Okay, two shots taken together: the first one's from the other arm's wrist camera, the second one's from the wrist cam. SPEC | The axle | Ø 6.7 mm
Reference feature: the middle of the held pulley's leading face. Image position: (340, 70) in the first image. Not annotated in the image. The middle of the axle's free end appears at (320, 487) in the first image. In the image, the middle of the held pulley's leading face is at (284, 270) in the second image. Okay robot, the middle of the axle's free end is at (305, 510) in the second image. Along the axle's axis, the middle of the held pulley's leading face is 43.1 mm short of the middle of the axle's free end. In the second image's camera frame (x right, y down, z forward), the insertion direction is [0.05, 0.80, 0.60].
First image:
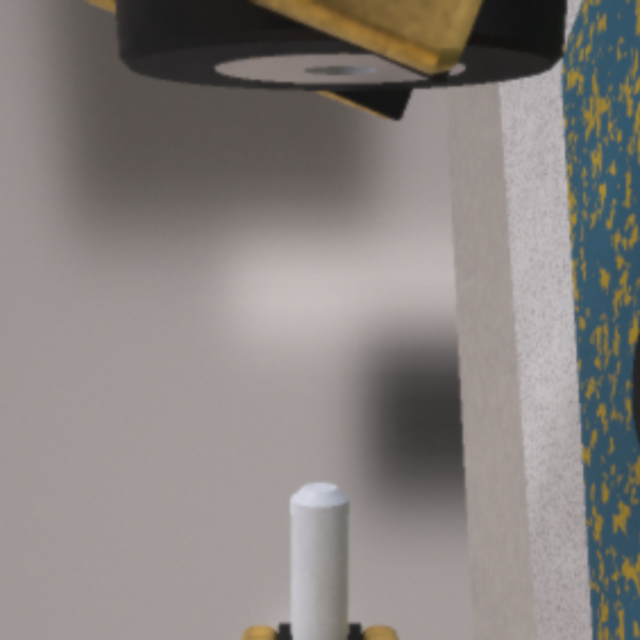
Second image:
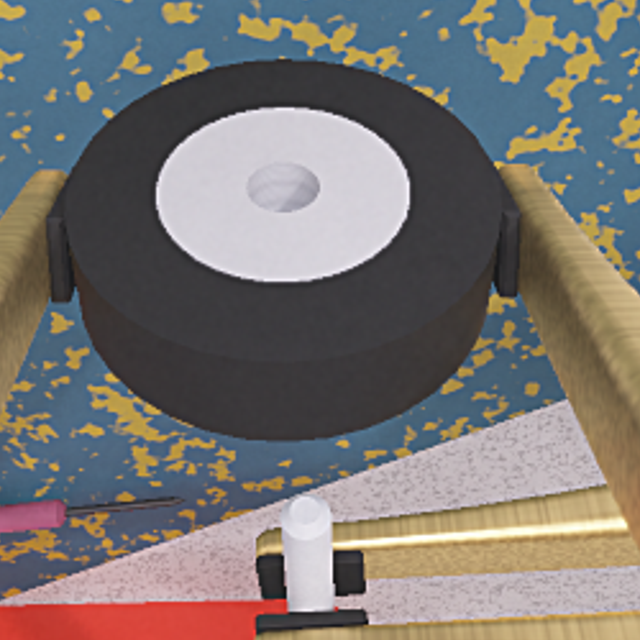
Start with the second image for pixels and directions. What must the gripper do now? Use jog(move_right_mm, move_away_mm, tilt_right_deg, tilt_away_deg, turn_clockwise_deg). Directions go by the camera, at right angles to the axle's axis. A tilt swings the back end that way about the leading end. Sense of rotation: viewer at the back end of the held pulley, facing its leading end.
jog(0.8, -2.1, -2, 0, 0)

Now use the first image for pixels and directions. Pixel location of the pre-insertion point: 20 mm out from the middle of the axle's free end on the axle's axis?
(320, 306)

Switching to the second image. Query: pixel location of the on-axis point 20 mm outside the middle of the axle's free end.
(299, 416)

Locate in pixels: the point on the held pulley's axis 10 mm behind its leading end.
(283, 202)

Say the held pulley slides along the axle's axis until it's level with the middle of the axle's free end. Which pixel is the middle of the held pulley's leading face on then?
(298, 496)

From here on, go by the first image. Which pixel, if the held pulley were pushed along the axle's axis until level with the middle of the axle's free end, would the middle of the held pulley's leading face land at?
(337, 485)
